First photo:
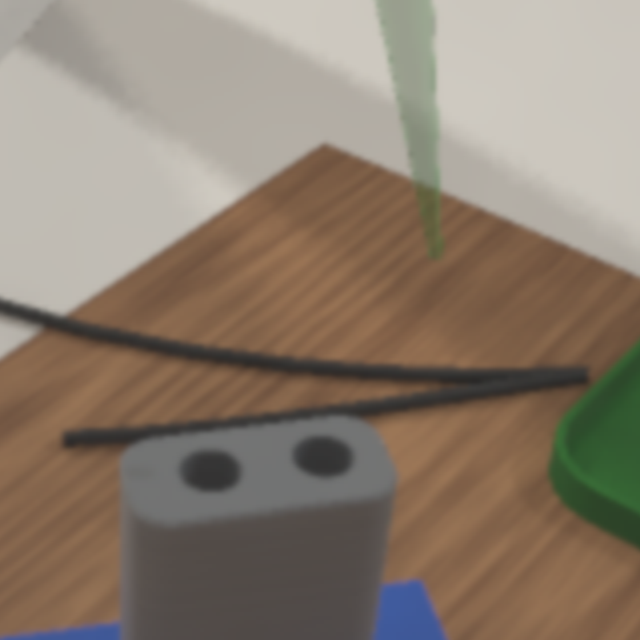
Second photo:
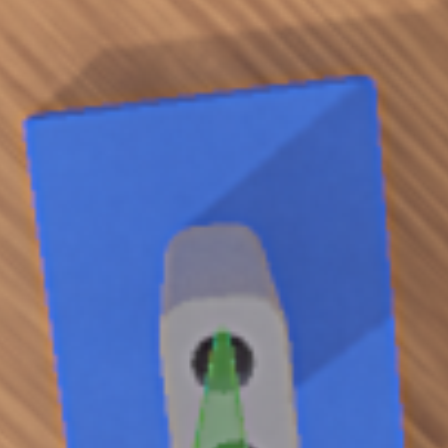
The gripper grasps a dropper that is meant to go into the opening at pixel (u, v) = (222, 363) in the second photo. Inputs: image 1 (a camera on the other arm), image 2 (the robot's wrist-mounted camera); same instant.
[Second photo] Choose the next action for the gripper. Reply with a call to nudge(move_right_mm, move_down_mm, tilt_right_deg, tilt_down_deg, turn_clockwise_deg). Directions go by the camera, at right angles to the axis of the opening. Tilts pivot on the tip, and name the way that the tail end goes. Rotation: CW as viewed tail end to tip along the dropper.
nudge(1.4, 15.1, 2, -11, 0)
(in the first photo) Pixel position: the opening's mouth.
(323, 456)
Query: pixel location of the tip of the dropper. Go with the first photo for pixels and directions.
(435, 257)
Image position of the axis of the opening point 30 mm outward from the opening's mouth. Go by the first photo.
(337, 311)
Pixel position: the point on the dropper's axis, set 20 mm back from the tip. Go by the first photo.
(422, 147)
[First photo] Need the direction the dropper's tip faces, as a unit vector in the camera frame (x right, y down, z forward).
[0.20, 0.79, 0.59]
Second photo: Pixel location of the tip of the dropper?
(222, 332)
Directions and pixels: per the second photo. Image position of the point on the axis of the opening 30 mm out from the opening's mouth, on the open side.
(228, 417)
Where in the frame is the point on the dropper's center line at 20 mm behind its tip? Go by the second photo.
(221, 400)
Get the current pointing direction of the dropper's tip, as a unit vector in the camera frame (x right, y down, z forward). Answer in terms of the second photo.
[0.09, -0.41, 0.91]
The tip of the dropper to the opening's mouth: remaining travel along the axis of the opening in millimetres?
39 mm
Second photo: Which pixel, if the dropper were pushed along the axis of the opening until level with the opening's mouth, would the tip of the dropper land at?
(216, 276)
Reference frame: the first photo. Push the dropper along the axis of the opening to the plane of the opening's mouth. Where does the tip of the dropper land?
(409, 446)
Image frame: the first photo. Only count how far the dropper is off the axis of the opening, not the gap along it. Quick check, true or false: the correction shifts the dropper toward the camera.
True
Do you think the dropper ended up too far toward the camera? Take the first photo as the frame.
No
